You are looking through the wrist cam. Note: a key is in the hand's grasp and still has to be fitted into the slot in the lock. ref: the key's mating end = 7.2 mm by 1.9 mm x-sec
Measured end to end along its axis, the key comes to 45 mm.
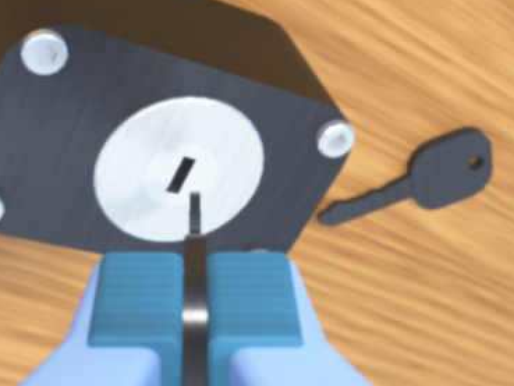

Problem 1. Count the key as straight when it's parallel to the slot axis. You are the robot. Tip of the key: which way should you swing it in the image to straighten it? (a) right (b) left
b
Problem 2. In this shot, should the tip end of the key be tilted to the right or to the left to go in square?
It should be tilted to the left.
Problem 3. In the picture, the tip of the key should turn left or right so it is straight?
left
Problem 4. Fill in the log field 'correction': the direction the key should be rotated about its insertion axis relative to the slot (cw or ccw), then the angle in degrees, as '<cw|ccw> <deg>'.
cw 25
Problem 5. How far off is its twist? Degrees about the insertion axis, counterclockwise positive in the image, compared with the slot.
+25
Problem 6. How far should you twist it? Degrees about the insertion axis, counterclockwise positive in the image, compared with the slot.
-25
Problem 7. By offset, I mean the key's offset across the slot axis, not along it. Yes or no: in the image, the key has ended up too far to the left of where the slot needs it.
No
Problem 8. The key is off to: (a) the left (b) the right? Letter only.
b
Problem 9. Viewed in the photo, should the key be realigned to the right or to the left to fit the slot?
Left
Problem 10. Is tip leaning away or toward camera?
away
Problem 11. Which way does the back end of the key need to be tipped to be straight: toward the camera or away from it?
The back end needs to be tipped away from the camera.
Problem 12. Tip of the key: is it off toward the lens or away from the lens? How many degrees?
Away from the lens, 13°
